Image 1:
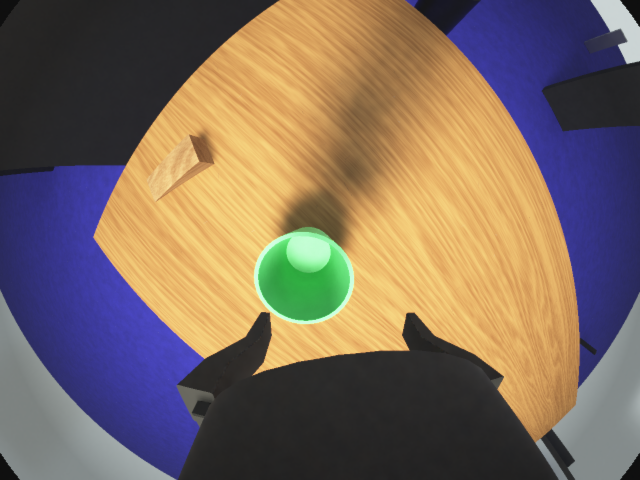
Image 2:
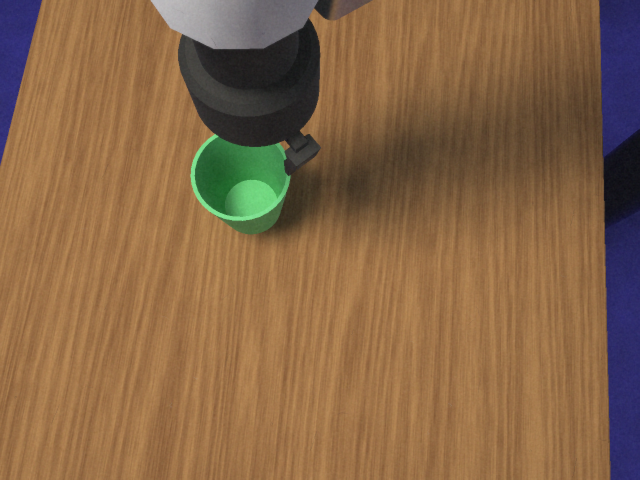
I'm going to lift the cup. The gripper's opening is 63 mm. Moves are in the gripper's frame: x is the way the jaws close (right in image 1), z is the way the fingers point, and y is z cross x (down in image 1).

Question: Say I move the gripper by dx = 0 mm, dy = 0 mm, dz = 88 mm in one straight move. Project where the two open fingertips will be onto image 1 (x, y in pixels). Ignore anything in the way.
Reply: (291, 263) and (369, 264)

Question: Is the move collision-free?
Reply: Yes.
